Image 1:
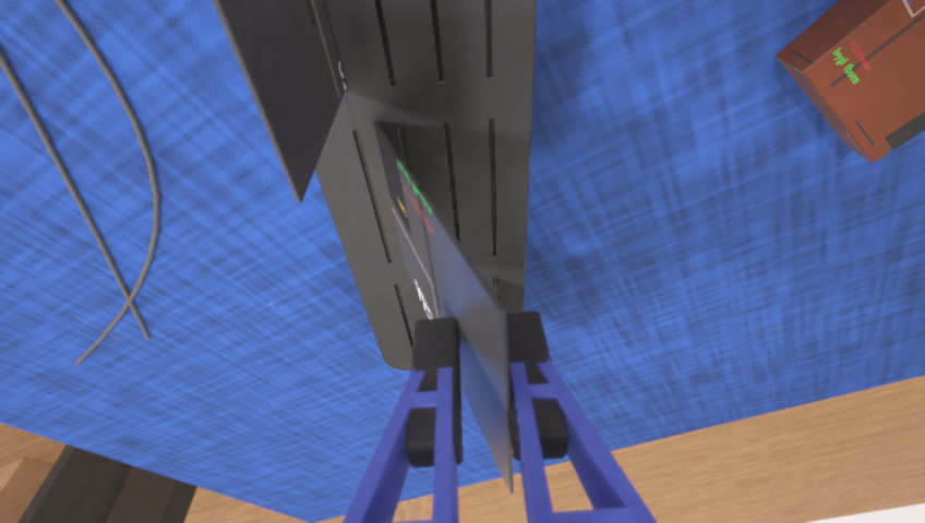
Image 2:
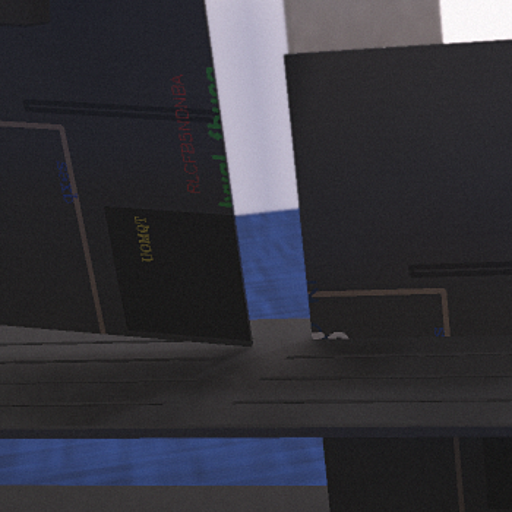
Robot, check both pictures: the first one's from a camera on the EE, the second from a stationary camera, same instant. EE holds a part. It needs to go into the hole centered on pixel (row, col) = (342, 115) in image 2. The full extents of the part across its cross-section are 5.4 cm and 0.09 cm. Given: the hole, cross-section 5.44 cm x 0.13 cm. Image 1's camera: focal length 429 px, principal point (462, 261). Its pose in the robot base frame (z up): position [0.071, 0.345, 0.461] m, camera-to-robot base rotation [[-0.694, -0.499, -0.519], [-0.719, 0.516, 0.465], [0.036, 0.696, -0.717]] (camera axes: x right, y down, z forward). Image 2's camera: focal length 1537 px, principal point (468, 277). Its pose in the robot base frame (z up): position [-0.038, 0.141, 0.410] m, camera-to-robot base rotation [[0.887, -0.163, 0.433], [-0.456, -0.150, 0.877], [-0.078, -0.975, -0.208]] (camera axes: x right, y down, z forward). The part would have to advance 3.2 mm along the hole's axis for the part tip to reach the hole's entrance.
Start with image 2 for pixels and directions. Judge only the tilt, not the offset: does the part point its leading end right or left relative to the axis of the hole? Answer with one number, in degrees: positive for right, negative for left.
3
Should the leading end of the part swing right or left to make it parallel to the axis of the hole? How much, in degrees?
left, 3 degrees
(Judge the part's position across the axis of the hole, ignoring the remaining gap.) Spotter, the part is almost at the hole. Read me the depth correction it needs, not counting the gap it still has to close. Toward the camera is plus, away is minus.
-7.2 mm
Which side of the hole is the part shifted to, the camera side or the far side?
The camera side, 7.2 mm.
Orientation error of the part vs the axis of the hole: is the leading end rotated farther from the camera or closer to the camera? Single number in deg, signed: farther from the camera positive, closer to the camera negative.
20
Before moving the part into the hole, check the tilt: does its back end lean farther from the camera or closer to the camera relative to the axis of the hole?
closer
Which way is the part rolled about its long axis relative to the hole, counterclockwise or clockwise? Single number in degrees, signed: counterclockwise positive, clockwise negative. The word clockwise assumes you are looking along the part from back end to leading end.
0
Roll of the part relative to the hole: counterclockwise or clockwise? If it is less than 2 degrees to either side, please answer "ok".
ok
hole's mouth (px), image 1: (375, 205)
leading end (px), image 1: (392, 202)
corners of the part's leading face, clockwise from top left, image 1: (373, 126), (376, 125), (407, 264), (404, 264)
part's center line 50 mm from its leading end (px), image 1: (441, 296)
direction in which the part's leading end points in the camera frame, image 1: [-0.36, -0.55, 0.76]
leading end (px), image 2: (112, 334)
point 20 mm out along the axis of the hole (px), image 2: (101, 238)
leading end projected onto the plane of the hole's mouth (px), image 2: (114, 350)
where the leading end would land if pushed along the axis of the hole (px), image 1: (392, 197)
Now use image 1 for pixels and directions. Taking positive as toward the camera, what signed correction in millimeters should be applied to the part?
-4.9 mm
